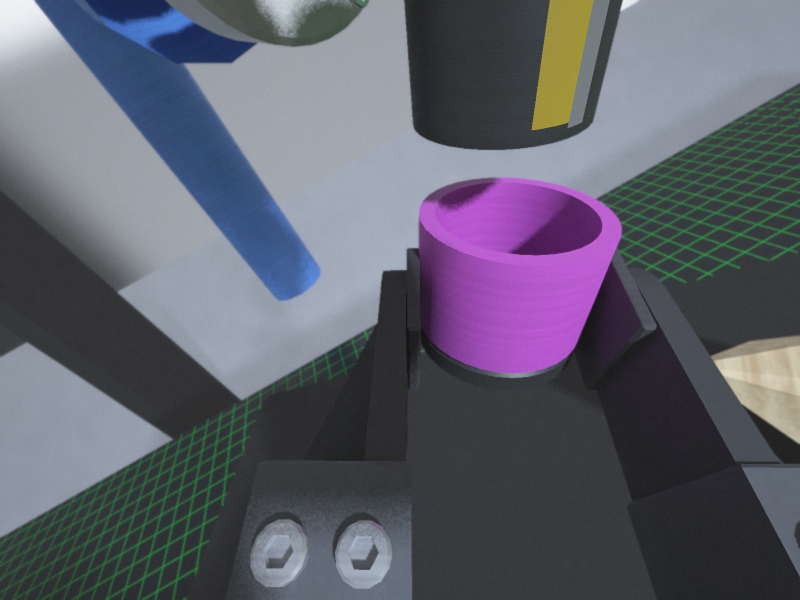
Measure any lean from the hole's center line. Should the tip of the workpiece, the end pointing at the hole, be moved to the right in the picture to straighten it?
No
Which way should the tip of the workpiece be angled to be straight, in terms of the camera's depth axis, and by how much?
Toward the camera, 4°
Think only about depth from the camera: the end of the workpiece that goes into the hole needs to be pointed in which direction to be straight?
Toward the camera
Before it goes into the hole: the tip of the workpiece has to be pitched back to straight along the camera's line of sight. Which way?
Toward the lens
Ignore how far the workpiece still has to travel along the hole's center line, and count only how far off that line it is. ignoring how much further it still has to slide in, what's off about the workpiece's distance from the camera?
it's too far
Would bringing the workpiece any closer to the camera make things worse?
No
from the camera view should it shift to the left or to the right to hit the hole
to the right
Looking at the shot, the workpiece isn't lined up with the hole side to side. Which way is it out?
Left
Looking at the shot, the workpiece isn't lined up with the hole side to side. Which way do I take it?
Right
